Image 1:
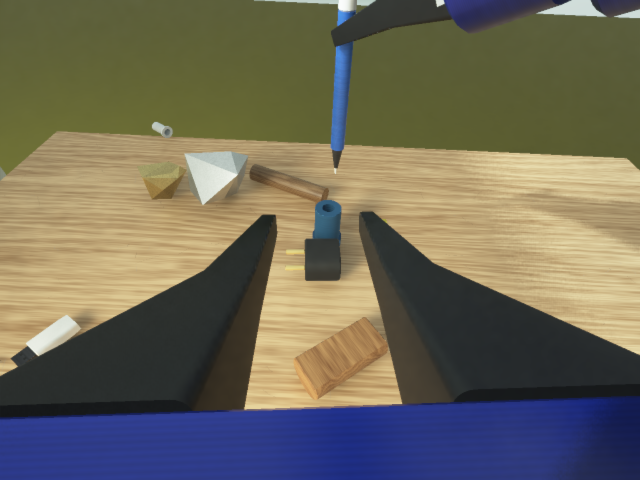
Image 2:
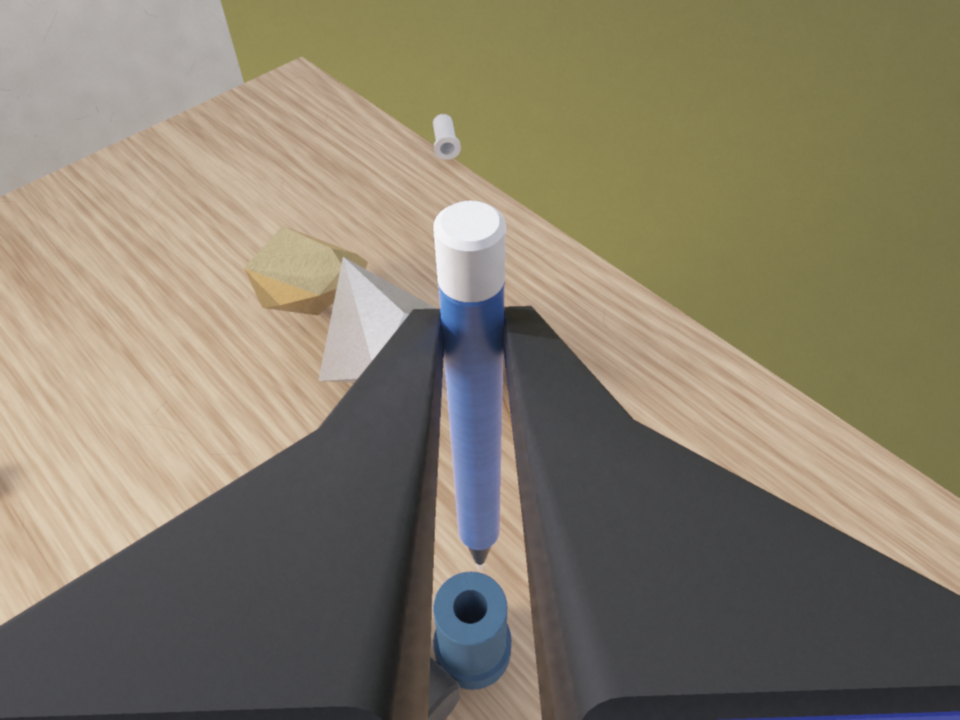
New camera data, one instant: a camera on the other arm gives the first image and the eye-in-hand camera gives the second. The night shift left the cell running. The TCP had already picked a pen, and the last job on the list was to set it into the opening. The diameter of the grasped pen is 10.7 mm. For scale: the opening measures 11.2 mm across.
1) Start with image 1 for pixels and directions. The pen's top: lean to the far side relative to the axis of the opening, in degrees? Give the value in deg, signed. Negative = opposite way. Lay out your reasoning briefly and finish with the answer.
If it were straight, the pen would be seen about 55° from end-on
It's seen about 55° from end-on
Its top leans 55 - 55 = 0°
Final answer: 0
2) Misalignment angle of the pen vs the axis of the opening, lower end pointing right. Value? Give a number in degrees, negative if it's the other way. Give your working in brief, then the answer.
Lower end at [335, 173]
50 mm back along its center line: [339, 116]
If it were straight, that would be at [339, 116]
The difference has a component of 0.0 px right
At about 1.36 px/mm, that's 0.0 / 1.36 = 0.0 mm
Its top leans asin(0.0 / 50) = 0° that way
Final answer: 0
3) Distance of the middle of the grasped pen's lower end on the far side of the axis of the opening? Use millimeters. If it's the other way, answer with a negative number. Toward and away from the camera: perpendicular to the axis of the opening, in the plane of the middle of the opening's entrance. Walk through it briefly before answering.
Image 1: lower end at [335, 173], opening at [328, 207]
Image 2: lower end at [480, 568], opening at [470, 606]
Let g be the gap along the axis, d the offset away from image 1's camera, and s the offset to the right in image 1
s ≈ 4.1 mm
In image 1 it looks 28.9 mm out along the axis: 0.76 g + 0.64 d - 0.01 s = 28.9
In image 2 it looks 3.5 mm across the axis (right is positive): 0.79 d + 0.61 s = 3.5
Solving: g = 37.0 mm, d = 1.3 mm
Final answer: 1.3
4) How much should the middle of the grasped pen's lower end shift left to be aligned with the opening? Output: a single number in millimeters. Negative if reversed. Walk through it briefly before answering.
Lower end at [335, 173], opening at [328, 207]
Gap along the axis ≈ 36.8 mm
Pushed straight in, it lands at [333, 207]
Its miss has a component of 4.5 px right
Scale that way ≈ 1.1 px/mm
Offset = 4.5 / 1.1 = 4.1 mm
Final answer: 4.1
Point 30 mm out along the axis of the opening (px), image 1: [330, 180]
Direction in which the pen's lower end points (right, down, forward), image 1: [-0.03, 0.70, 0.71]
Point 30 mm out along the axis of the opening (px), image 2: [468, 570]
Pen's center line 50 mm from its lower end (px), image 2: [477, 482]
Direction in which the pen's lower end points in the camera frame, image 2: [0.01, 0.61, 0.79]
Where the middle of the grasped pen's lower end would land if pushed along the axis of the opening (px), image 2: [481, 613]
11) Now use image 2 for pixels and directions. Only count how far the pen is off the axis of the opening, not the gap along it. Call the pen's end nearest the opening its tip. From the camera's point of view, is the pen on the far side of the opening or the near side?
The near side
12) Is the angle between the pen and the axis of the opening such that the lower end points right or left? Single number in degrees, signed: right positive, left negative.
0
